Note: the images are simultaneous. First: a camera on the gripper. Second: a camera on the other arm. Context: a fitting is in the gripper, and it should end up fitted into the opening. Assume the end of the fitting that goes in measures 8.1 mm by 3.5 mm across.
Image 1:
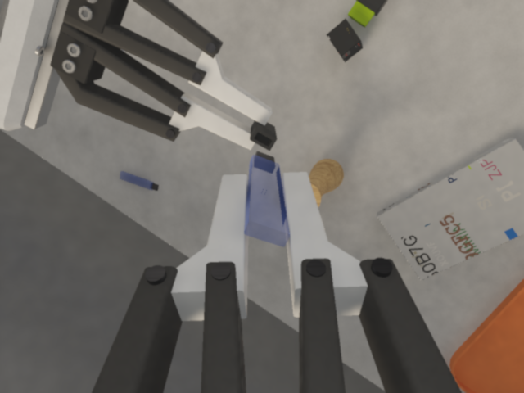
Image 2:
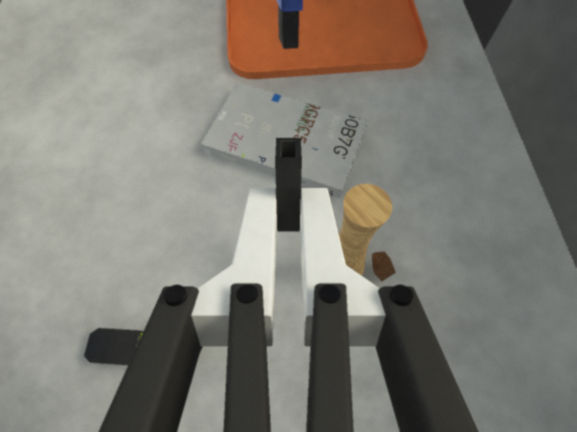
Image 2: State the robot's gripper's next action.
Twist the fitting 8° clockwise, as seen from its rear end. Then guide it straight in.

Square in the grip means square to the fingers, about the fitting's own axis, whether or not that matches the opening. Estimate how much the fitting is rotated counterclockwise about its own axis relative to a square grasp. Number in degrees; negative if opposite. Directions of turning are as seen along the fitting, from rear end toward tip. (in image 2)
-24

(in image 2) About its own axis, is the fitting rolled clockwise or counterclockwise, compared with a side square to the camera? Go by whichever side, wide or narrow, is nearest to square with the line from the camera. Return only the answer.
Counterclockwise
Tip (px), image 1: (264, 157)
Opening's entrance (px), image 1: (263, 139)
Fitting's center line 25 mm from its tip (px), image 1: (265, 180)
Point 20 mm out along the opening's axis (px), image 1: (263, 152)
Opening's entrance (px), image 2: (288, 148)
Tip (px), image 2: (288, 43)
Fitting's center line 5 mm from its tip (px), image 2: (288, 18)
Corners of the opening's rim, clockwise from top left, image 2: (281, 140), (295, 140), (295, 157), (281, 157)
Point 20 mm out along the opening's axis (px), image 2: (288, 76)
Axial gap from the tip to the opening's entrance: 0.028 m
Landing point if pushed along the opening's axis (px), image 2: (288, 148)
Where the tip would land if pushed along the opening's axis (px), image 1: (263, 139)

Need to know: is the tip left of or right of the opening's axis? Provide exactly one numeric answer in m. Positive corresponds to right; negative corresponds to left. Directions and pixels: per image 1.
0.000

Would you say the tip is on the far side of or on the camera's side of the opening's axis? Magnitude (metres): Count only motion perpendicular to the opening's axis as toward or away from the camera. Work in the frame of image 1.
0.000 m
